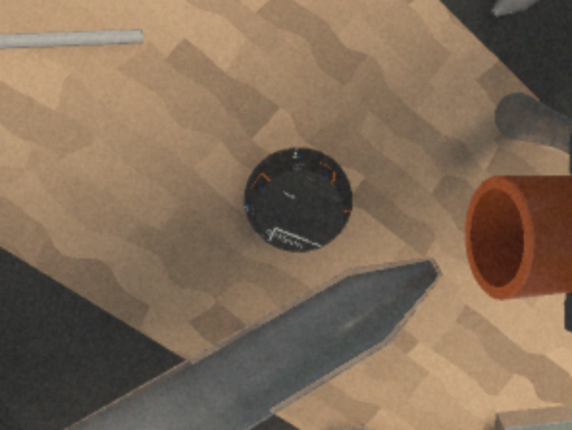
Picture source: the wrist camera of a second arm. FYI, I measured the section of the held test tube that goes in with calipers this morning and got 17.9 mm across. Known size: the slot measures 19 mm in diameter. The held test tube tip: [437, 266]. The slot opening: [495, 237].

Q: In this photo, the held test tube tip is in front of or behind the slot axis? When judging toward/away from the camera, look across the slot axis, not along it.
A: Behind
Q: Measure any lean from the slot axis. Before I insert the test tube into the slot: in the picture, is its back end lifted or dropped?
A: Dropped
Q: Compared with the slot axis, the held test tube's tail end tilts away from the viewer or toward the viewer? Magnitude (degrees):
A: Away, 22°
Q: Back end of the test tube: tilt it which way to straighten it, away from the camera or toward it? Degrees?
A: Toward the camera, 22°
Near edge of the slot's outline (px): [523, 235]
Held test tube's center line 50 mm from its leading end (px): [215, 396]
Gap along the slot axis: 1.7 mm
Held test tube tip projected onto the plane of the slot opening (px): [444, 265]
